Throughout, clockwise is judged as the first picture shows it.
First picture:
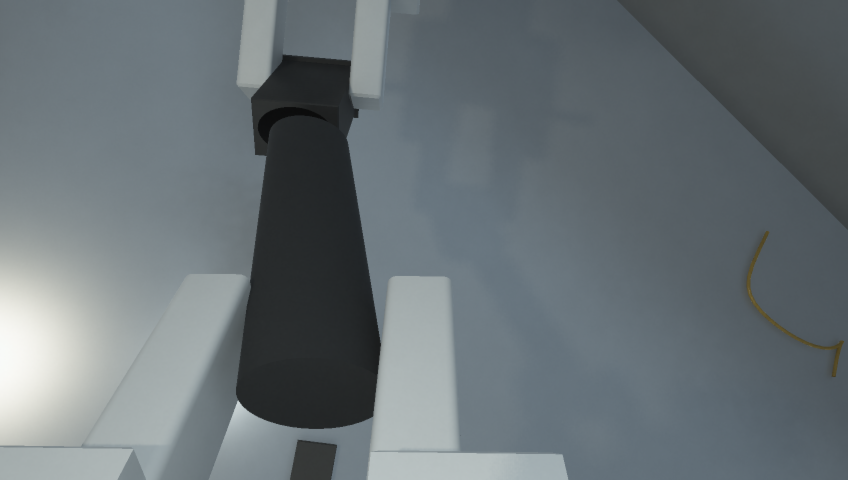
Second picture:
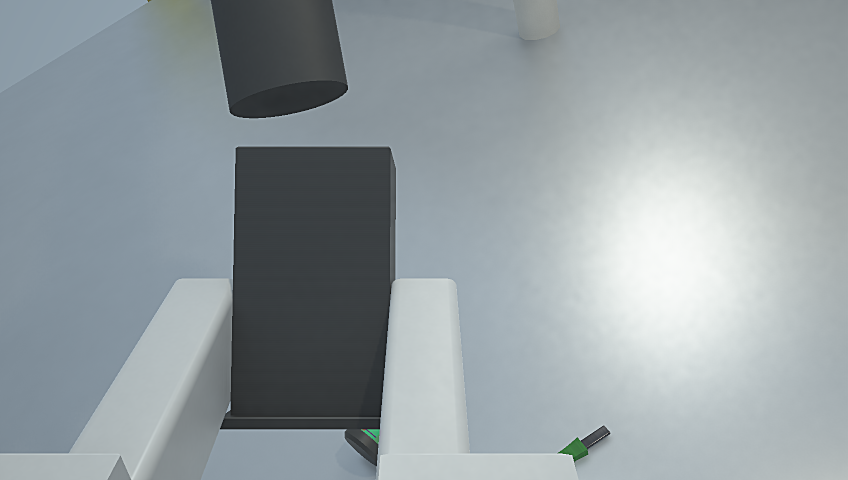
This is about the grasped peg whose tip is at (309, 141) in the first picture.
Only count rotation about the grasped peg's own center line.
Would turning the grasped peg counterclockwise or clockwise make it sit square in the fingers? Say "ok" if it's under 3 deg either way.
Counterclockwise
